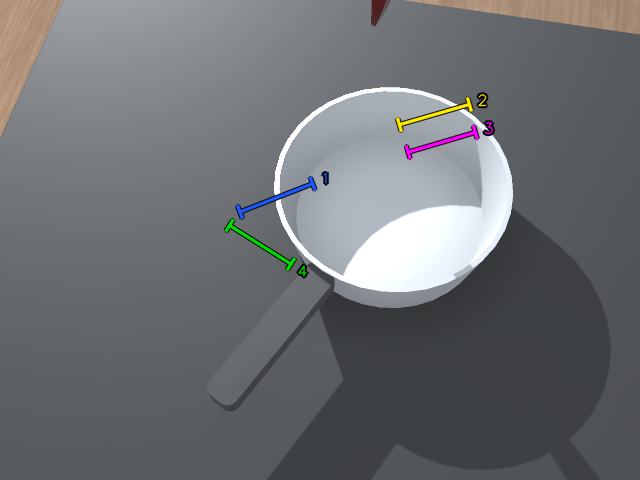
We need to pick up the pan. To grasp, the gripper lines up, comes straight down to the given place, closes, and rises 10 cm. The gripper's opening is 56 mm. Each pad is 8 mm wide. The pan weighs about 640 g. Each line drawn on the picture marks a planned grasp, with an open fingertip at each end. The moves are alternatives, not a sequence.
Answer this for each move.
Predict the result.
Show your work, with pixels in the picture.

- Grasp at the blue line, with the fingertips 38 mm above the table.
Open fingertips: [239, 212] and [312, 183]
Way in: clear.
The fingers overlap it by 13 mm from their tips.
Width at the pads: 9 mm
Once gripped, the pads press on it about 20° from head-on.
Weight: about 640 g
Center of mass: [385, 213], 76 mm horizontally from the middle of where it's gripped
That's more twist than the pads can resist.
Answer: It swings in the fingers, since they grip too far from its center of mass.

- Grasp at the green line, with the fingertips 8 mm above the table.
Open fingertips: [229, 225] and [291, 264]
Way in: a finger hits the pan at [291, 233].
Answer: A finger hits the pan on the way in.
